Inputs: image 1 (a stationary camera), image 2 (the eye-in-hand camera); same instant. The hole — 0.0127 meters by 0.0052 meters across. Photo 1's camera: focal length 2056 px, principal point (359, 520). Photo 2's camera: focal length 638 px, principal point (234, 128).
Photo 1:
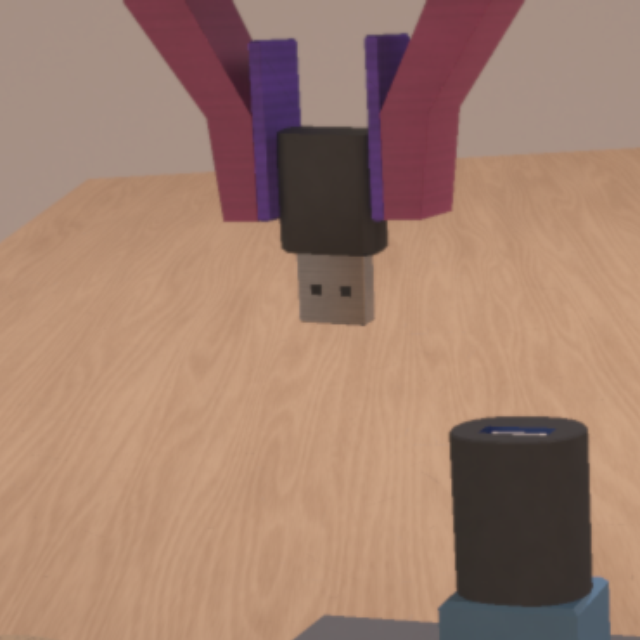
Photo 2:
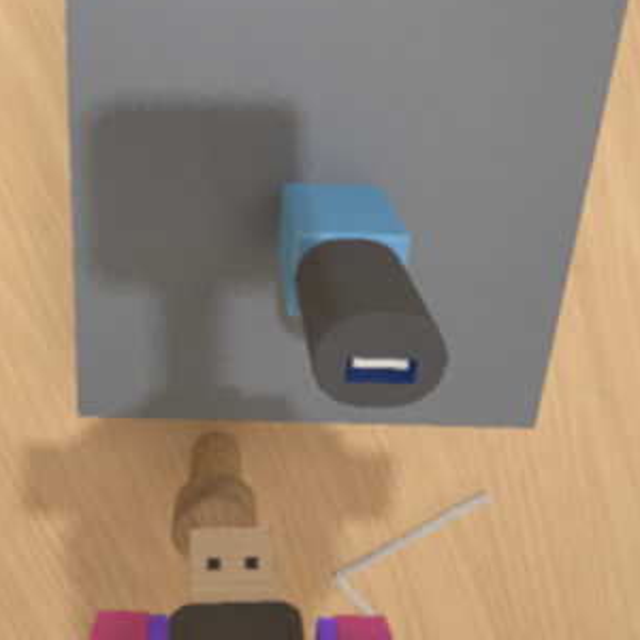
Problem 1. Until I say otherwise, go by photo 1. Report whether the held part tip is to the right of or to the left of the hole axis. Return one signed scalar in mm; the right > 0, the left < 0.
-29.5
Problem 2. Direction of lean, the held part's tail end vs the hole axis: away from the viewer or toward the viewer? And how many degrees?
Toward, 4°
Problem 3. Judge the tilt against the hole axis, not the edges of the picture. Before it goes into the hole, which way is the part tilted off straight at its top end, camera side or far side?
Camera side
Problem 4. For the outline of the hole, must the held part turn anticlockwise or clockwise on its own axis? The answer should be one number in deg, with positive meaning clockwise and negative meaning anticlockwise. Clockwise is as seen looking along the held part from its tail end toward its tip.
0
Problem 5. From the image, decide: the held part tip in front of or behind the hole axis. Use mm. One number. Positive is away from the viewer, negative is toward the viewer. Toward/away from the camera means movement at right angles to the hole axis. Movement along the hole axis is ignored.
-3.9
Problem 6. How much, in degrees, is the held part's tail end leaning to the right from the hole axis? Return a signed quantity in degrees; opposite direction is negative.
1
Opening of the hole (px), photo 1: (517, 430)
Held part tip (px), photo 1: (337, 321)
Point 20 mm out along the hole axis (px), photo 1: (512, 314)
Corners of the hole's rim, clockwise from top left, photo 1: (477, 432), (486, 426), (556, 428), (548, 435)
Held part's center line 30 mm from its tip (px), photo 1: (330, 140)
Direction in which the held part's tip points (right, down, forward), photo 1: [0.03, 0.95, 0.32]
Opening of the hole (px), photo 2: (381, 371)
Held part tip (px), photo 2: (229, 537)
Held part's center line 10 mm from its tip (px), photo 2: (233, 607)
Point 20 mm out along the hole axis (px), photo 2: (413, 460)
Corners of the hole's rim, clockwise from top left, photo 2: (346, 357), (418, 359), (414, 384), (344, 382)
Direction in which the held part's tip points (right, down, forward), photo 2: [-0.06, -0.34, 0.94]
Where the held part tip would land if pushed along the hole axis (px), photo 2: (228, 432)
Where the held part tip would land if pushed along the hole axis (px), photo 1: (344, 444)
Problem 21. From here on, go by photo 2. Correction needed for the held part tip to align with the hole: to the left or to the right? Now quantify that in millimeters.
Right, 28.7 mm
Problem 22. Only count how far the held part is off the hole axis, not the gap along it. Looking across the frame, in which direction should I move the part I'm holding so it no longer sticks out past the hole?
To the right.
